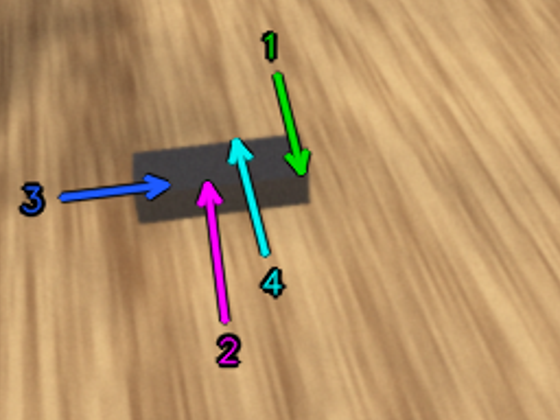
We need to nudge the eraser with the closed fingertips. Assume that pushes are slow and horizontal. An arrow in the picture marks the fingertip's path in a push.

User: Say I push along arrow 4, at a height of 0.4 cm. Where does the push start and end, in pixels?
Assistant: From (265, 253) to (236, 142)

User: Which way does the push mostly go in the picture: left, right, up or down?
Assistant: up

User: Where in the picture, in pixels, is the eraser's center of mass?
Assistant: (220, 178)

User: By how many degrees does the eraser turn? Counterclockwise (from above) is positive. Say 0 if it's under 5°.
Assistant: 51
